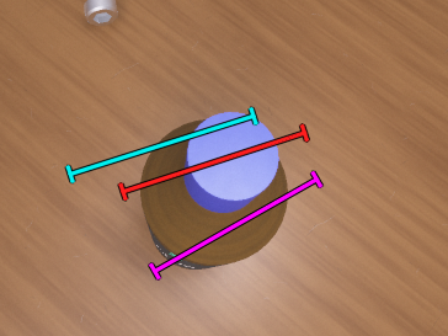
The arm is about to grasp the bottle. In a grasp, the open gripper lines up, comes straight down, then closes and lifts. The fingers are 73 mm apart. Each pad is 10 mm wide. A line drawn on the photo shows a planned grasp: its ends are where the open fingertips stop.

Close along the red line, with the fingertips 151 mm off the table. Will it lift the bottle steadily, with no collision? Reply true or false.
true
